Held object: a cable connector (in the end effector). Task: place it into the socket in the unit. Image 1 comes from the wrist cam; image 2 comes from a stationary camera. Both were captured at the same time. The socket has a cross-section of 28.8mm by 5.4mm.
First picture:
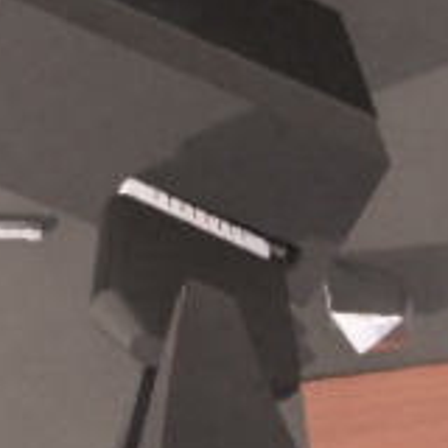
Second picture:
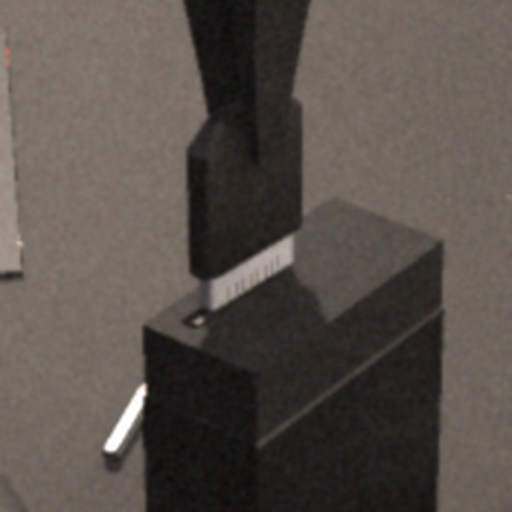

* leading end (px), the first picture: [194, 221]
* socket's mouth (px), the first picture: [228, 232]
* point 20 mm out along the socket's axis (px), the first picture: [232, 291]
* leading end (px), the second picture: [246, 282]
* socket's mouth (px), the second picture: [227, 298]
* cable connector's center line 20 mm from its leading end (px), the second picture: [245, 205]
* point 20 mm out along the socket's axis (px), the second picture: [226, 222]
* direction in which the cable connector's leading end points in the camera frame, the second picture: [0.02, 0.85, 0.53]
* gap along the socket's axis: 1.0 mm
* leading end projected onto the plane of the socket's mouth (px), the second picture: [246, 286]
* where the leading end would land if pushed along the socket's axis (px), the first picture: [194, 218]
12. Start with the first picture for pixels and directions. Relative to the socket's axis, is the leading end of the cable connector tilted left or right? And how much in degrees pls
0.0 degrees
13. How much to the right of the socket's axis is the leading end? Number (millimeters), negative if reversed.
-5.9
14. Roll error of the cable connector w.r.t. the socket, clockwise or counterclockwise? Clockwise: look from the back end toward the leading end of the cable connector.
clockwise
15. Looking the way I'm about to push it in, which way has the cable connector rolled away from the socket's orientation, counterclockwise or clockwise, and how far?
Clockwise, 3.0°.
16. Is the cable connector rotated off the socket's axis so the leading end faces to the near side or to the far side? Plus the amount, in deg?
0.0 degrees
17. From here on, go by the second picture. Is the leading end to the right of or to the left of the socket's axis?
right
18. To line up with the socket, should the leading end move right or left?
left
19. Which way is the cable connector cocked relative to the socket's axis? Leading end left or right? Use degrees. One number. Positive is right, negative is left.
0.0
